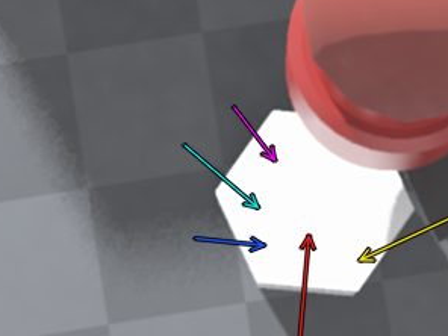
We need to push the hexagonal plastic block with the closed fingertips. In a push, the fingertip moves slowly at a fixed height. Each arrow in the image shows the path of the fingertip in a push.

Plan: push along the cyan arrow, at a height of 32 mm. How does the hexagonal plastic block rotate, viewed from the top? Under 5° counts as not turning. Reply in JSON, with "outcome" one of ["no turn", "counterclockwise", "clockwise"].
{"outcome": "counterclockwise"}
